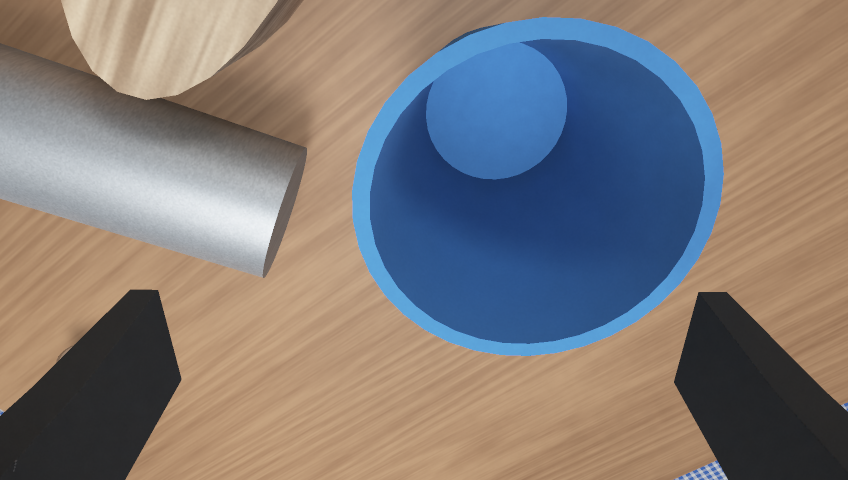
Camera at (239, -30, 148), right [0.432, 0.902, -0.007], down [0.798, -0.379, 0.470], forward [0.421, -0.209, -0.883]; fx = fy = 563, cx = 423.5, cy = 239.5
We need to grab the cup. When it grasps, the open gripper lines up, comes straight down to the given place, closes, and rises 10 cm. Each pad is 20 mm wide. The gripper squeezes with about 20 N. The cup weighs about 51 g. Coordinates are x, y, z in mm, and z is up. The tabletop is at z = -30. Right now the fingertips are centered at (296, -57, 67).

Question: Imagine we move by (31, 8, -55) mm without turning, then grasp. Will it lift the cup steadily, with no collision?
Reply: No

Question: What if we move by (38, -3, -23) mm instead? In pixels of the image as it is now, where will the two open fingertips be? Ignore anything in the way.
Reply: (296, 397) and (673, 399)

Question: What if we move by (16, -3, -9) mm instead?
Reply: (225, 368) and (671, 370)
